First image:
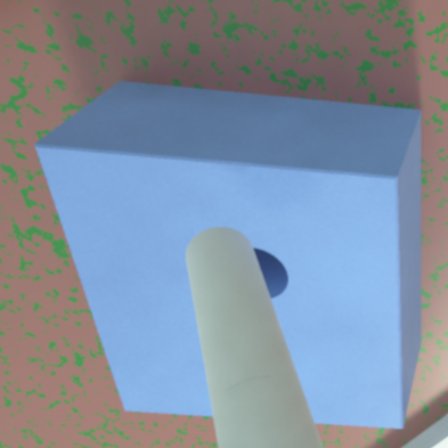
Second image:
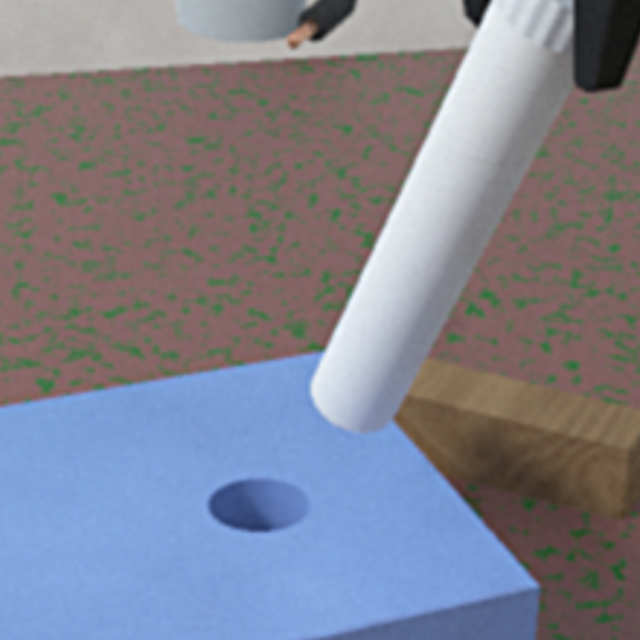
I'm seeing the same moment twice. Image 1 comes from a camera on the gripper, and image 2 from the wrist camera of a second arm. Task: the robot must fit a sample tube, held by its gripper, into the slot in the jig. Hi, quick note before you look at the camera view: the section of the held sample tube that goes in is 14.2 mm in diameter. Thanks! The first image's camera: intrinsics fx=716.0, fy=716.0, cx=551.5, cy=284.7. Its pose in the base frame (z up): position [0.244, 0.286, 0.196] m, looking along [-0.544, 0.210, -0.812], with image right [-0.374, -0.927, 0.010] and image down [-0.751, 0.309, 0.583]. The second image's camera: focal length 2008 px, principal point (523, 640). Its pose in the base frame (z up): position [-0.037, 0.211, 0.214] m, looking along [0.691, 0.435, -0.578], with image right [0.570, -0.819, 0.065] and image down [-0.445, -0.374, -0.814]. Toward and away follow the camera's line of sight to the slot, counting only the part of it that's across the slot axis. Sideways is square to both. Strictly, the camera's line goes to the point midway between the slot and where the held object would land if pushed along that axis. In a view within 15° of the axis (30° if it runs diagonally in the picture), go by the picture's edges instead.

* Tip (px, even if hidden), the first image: (219, 253)
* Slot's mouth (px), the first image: (255, 274)
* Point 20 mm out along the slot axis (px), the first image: (228, 322)
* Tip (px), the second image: (352, 400)
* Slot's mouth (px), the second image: (259, 504)
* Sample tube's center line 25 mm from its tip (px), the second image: (402, 301)
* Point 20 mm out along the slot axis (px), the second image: (258, 395)
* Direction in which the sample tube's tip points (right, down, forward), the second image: [-0.37, 0.51, 0.78]
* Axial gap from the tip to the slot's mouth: 15.4 mm
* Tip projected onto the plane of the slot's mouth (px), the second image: (350, 482)
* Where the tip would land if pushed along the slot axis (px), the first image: (242, 219)

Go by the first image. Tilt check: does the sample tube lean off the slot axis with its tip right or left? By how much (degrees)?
18.3° left

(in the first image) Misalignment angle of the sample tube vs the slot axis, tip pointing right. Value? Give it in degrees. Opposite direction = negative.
-18.3

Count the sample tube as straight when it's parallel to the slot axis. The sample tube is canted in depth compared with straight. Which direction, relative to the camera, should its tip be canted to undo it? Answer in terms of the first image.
Toward the camera

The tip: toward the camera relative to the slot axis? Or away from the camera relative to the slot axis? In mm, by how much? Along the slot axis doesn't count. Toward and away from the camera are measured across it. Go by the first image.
13.5 mm toward
